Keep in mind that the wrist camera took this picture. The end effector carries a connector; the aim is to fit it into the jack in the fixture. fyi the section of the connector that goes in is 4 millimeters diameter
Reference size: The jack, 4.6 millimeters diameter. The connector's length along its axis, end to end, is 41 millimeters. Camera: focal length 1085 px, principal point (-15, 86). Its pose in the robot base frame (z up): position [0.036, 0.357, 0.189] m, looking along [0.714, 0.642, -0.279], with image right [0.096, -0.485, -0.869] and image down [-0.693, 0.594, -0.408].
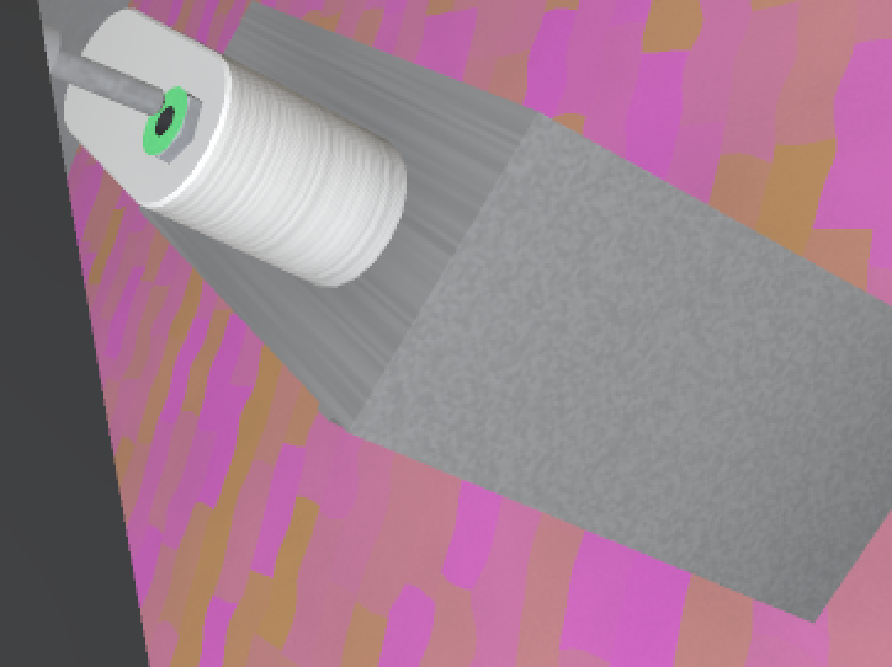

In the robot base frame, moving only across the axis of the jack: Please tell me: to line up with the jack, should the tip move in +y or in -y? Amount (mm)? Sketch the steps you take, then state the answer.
Move down in the image ≈ 1.8 mm, along [-0.63, 0.78, 0.00]
Move away from the camera ≈ 1.1 mm, along [0.78, 0.63, 0.00]
y: 1.8 × 0.78 + 1.1 × 0.63 = 2.1 mm
Answer: 2.1 mm +y
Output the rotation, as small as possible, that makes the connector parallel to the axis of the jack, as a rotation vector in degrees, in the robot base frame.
[0, 5, 0]
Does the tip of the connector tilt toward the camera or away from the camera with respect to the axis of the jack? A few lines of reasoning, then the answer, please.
If it were straight, the connector would be seen about 65° from end-on
It's seen about 61° from end-on
Its rear end leans 65 - 61 = 4° toward the camera, so its tip points away from the camera
Answer: Away
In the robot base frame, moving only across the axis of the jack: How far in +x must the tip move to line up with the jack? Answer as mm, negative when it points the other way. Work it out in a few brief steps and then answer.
Move down in the image ≈ 1.8 mm, along [-0.63, 0.78, 0.00]
Move away from the camera ≈ 1.1 mm, along [0.78, 0.63, 0.00]
x: 1.8 × -0.63 + 1.1 × 0.78 = -0.3 mm
Answer: -0.3
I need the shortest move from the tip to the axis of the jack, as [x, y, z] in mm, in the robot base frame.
[-0.3, 2.1, 0.0]
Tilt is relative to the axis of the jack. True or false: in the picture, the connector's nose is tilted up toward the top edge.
True
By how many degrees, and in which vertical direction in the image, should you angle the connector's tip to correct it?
3° down
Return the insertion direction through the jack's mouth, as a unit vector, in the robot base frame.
[0.00, 0.00, -1.00]
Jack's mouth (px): (164, 121)
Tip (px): (158, 103)
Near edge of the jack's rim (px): (171, 124)
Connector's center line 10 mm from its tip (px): (96, 78)
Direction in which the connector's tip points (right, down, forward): [0.88, 0.34, 0.34]
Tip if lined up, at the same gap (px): (150, 113)
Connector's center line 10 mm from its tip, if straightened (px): (96, 73)
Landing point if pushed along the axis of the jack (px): (173, 110)
